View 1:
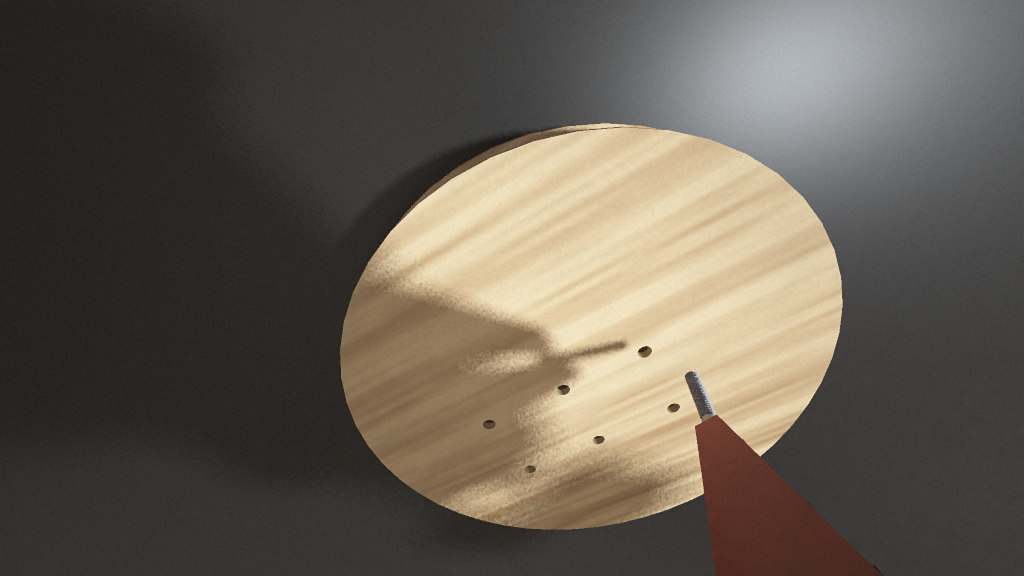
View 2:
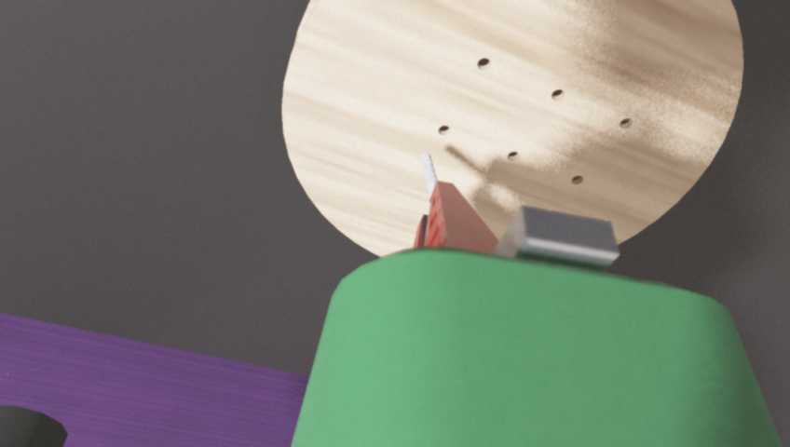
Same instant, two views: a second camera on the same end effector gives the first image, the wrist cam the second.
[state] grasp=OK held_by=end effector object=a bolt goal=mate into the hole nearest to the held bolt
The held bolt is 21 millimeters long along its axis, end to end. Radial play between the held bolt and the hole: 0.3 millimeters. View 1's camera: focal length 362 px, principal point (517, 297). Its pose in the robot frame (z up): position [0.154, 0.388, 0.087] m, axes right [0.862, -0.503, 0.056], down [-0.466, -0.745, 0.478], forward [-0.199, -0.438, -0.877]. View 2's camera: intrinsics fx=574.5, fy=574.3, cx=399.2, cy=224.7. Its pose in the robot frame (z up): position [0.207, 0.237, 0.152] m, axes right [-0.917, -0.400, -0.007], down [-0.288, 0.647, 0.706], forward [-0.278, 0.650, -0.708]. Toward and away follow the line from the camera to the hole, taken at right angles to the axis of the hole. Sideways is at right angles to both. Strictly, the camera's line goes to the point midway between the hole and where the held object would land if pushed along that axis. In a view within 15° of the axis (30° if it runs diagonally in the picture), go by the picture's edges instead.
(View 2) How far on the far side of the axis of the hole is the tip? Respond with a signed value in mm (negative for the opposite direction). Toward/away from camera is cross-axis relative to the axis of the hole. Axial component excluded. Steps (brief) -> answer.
View 2: tip at (425, 156), hole at (444, 130)
View 1: tip at (691, 375), hole at (644, 352)
Let g be the gap along the axis, d the offset away from view 2's camera, and s the offset to the right in view 2
s ≈ -5.7 mm
In view 2 it looks 6.5 mm out along the axis: 0.58 g + 0.81 d + 0.02 s = 6.5
In view 1 it looks 8.7 mm out along the axis: 0.68 g - 0.66 d + 0.32 s = 8.7
Solving: g = 13.8 mm, d = -1.7 mm
=> -1.7

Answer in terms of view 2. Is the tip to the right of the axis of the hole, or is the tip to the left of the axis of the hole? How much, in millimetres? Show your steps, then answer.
Tip at (425, 156), hole at (444, 130)
Gap along the axis ≈ 13.8 mm
Pushed straight in, it lands at (424, 126)
Its miss has a component of 19.8 px left
Scale that way ≈ 3.49 px/mm
Offset = 19.8 / 3.49 = 5.7 mm
=> 5.7 mm left

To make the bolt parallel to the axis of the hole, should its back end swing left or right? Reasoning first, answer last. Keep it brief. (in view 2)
Tip at (425, 156)
10 mm back along its center line: (432, 183)
If it were straight, that would be at (426, 181)
The difference has a component of 6.0 px right
At about 3.89 px/mm, that's 6.0 / 3.89 = 1.5 mm
Its back end leans asin(1.5 / 10) = 9° that way, so its tip points left
=> left

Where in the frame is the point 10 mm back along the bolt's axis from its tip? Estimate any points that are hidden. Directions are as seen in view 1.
(707, 413)

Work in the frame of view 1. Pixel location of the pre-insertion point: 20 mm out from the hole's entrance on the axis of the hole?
(680, 412)

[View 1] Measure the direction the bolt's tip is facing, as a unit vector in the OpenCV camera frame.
[0.10, -0.55, 0.83]

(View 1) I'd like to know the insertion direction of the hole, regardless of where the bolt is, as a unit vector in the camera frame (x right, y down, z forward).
[-0.06, -0.48, 0.88]

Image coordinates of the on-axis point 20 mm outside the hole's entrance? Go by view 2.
(447, 175)

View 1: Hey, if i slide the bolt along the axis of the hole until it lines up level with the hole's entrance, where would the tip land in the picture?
(664, 338)

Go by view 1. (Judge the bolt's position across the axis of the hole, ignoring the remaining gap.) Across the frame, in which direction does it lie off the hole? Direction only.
right

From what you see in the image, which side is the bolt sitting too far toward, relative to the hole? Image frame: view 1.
The right
